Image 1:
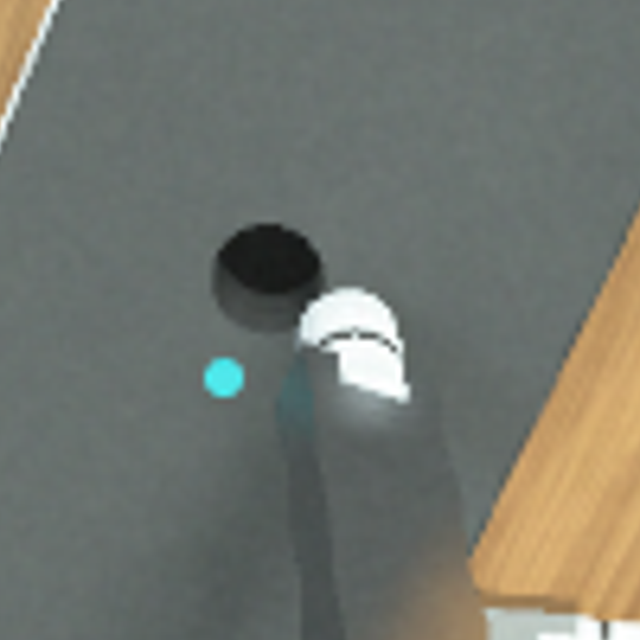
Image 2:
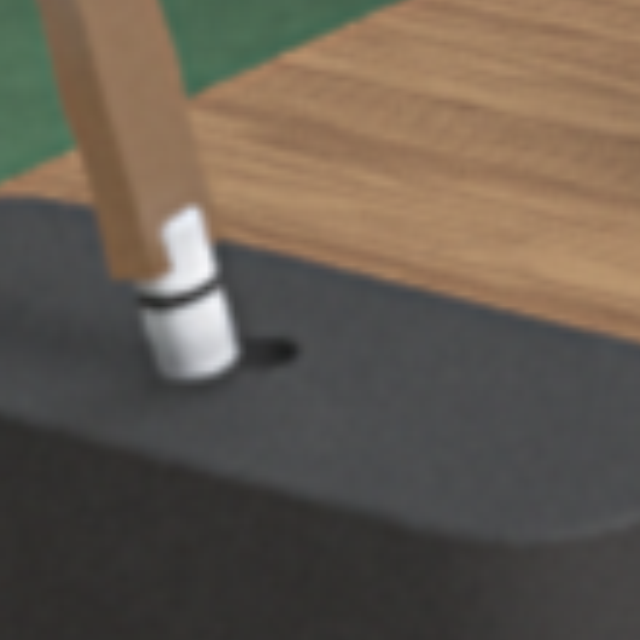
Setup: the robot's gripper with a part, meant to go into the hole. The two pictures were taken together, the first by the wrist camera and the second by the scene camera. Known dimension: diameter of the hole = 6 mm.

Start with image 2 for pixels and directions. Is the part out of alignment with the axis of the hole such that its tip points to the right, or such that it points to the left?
Right
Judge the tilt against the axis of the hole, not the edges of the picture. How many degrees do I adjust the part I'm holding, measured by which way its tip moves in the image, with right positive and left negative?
-8°
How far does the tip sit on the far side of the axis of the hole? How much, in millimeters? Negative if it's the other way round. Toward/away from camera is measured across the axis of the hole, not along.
-3.0
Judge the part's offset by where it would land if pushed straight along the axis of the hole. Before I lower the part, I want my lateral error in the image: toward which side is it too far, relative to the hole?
The left.
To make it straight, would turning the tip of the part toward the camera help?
Yes
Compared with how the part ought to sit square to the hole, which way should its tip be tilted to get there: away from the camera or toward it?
Toward it
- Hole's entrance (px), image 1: [267, 279]
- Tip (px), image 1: [346, 335]
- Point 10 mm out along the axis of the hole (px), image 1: [260, 333]
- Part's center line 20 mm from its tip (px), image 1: [373, 503]
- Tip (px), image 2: [197, 360]
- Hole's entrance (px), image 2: [255, 353]
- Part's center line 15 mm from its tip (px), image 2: [141, 159]
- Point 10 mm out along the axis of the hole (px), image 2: [241, 216]
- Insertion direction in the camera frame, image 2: [0.01, 0.86, 0.51]
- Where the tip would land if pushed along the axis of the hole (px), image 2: [199, 375]
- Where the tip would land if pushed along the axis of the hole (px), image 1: [346, 329]
